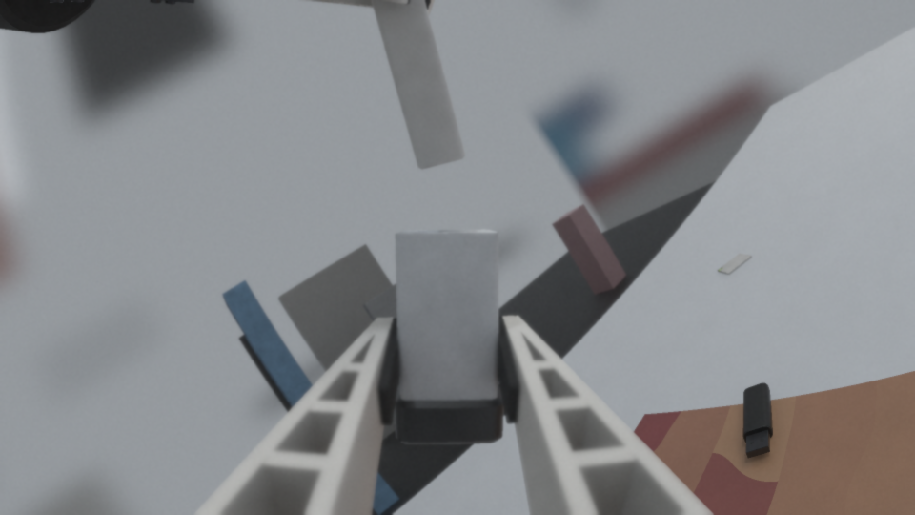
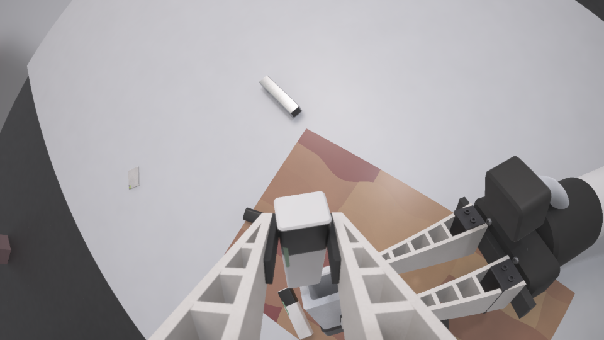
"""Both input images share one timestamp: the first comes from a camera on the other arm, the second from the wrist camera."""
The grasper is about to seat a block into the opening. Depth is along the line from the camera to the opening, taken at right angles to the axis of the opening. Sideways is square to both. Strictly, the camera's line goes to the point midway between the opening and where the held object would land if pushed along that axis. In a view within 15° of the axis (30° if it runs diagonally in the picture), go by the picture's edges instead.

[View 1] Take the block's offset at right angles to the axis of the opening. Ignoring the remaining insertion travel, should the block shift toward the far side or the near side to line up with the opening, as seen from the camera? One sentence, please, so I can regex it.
It should shift toward the near side.
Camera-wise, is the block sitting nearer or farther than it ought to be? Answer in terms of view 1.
farther
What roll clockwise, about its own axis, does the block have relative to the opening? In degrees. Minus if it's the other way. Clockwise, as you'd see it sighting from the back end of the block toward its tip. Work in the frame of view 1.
1
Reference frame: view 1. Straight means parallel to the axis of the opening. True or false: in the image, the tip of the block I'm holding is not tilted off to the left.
True
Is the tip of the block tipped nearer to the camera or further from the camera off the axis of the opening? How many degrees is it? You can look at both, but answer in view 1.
Further, 17°
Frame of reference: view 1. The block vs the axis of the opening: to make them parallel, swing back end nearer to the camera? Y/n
No
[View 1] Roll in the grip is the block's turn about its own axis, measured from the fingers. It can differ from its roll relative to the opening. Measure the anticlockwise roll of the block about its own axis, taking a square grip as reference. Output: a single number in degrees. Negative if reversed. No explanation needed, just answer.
10
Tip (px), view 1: x=441, y=159
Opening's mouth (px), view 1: x=446, y=231
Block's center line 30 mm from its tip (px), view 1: x=409, y=38
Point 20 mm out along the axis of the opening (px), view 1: x=445, y=143
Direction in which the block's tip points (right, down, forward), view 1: [0.25, 0.89, 0.39]
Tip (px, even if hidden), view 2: x=302, y=275
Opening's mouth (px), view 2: x=323, y=285
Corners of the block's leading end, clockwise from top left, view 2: x=285, y=268, x=314, y=263, x=319, y=282, x=289, y=287
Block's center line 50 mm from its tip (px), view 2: x=302, y=225
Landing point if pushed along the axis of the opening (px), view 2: x=313, y=290
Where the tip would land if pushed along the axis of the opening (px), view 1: x=442, y=230
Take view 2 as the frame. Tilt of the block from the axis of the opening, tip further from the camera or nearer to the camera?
Further
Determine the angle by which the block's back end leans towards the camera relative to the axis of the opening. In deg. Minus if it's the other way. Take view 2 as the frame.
19
